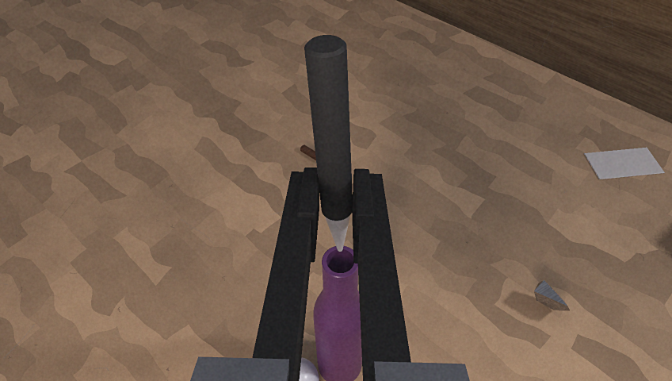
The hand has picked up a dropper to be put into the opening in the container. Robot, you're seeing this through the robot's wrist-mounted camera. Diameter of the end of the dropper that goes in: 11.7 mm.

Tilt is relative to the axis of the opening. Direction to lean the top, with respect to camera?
Toward the camera.

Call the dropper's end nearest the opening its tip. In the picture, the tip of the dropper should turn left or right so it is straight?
left

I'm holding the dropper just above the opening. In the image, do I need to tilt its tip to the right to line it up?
No

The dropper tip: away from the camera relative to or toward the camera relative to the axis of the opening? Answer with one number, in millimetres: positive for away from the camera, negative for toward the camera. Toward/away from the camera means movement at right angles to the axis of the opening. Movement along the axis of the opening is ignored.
0.1

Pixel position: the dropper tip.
(340, 249)

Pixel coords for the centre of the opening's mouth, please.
(340, 260)

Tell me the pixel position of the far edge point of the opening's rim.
(340, 249)

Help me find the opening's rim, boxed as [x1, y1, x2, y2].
[326, 249, 354, 273]

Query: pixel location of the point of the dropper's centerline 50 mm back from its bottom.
(334, 166)

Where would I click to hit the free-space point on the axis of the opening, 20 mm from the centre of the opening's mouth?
(340, 236)

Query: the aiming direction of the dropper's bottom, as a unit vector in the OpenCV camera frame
[0.05, 0.70, 0.71]

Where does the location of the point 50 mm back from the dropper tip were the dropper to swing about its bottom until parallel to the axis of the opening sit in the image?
(340, 176)

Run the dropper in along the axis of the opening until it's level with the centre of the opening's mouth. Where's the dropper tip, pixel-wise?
(340, 260)
